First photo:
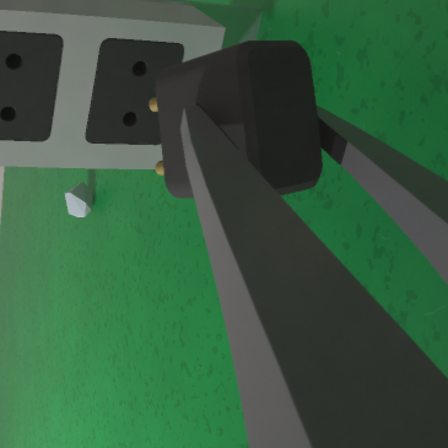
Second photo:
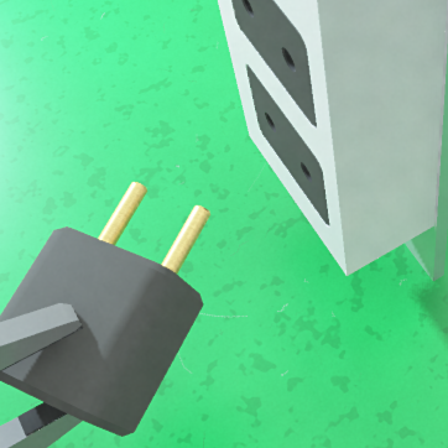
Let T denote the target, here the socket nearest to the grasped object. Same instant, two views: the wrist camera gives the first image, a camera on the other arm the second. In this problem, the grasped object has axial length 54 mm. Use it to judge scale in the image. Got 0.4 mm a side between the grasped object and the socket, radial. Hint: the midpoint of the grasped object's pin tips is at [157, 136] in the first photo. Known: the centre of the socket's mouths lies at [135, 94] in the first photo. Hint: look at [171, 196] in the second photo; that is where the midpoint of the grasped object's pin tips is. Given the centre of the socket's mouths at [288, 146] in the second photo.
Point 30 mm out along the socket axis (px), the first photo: [165, 133]
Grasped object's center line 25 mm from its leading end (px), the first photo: [209, 128]
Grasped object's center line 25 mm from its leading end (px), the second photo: [118, 287]
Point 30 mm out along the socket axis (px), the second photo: [182, 200]
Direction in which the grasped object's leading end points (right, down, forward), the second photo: [0.40, -0.84, 0.36]
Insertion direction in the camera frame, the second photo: [0.83, -0.45, 0.34]
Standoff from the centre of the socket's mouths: 32.1 mm
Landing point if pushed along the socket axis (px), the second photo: [286, 139]
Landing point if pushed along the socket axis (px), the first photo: [126, 94]
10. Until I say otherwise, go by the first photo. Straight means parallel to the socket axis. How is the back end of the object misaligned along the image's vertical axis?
Tilted up
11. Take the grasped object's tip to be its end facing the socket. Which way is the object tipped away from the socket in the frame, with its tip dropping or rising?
dropping
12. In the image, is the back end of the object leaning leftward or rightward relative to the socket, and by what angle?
Rightward, 13°
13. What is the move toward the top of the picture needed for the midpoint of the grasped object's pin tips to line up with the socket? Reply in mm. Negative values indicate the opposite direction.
-0.1
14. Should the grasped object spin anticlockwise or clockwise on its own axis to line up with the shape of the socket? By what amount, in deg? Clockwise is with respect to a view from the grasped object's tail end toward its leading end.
4° clockwise
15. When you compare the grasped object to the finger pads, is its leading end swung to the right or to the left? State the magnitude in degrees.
14° left
